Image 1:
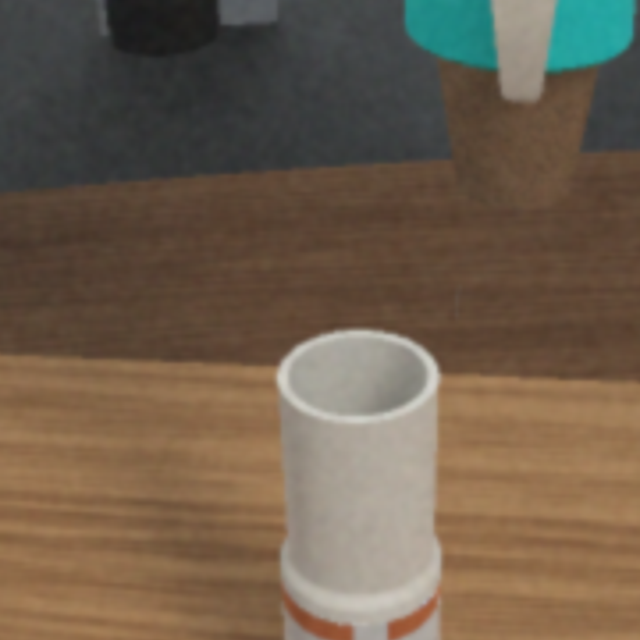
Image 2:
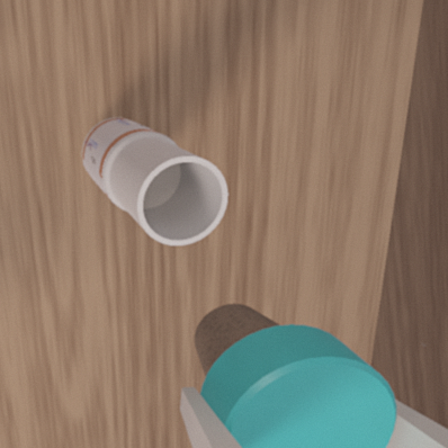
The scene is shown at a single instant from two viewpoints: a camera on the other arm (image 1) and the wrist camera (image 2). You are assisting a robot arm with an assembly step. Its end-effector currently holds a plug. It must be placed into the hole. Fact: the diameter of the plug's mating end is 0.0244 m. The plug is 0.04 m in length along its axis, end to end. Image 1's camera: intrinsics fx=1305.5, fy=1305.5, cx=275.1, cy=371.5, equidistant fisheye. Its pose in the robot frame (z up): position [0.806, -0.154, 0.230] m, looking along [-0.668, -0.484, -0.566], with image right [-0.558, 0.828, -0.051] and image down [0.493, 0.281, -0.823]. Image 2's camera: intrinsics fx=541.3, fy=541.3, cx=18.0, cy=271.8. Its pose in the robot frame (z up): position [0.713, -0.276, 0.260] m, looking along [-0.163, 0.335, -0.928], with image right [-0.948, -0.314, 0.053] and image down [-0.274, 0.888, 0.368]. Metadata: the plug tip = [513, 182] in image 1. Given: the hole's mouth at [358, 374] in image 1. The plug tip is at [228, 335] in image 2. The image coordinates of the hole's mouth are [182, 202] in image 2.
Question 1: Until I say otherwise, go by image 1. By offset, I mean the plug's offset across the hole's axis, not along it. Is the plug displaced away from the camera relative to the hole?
No
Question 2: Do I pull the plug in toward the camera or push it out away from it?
Push it out away from the camera, 2.3 mm.
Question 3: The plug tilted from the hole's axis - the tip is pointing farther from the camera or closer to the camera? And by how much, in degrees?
1.1° farther
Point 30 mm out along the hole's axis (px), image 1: [354, 225]
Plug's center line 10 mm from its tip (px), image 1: [515, 126]
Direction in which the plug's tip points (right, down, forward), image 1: [0.05, 0.81, 0.58]
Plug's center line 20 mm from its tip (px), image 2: [263, 377]
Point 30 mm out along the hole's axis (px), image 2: [220, 230]
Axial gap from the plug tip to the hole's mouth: 39.5 mm
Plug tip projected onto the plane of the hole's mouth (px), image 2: [179, 278]
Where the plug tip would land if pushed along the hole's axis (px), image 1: [503, 384]
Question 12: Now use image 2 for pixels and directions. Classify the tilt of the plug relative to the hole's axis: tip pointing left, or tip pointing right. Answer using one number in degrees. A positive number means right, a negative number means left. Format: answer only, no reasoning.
1.1
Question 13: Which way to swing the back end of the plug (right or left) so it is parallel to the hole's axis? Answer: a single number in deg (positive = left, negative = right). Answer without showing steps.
-1.1
